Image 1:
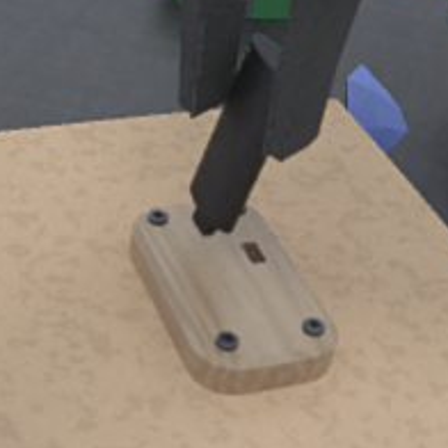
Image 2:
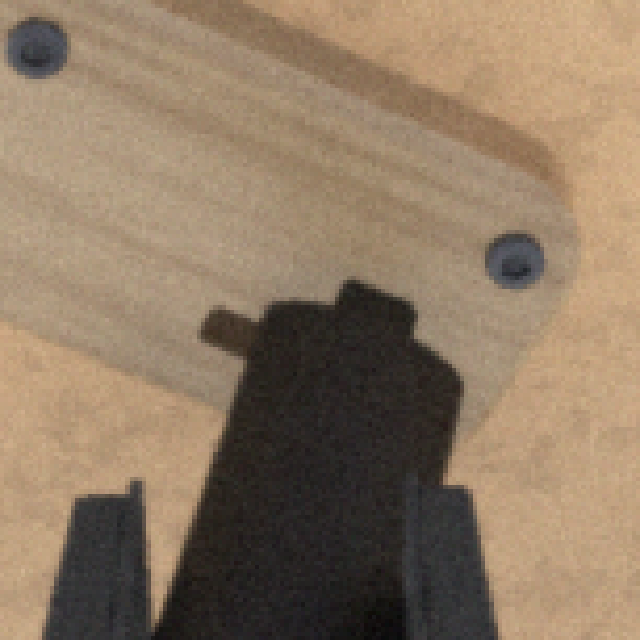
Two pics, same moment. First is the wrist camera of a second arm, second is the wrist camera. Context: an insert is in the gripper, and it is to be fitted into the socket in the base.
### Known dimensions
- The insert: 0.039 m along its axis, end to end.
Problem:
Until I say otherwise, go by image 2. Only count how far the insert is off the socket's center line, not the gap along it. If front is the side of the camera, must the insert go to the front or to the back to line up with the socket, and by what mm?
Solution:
To the back, 5.0 mm.
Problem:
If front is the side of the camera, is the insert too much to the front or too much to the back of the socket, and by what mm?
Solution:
Too much to the front, 5.0 mm.
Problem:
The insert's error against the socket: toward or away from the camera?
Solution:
Toward
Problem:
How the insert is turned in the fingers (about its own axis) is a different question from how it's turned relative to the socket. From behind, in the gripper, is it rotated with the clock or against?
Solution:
with
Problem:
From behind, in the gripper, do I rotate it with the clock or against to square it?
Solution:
against
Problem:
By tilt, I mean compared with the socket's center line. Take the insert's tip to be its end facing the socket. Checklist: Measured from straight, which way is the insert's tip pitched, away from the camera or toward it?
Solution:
The tip is pitched 5.9° toward the camera.
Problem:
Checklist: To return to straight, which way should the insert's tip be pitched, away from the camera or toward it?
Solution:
The tip should be pitched 5.9° away from the camera.
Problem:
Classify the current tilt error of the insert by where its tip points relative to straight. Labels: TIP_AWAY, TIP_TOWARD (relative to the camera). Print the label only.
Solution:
TIP_TOWARD
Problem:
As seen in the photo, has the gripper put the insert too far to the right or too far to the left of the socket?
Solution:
It has put it too far to the right.
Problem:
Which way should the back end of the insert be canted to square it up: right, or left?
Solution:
It should be canted right.
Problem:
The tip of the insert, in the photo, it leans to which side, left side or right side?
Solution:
right
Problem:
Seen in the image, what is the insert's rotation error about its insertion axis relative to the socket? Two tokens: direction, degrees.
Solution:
anticlockwise 7.2
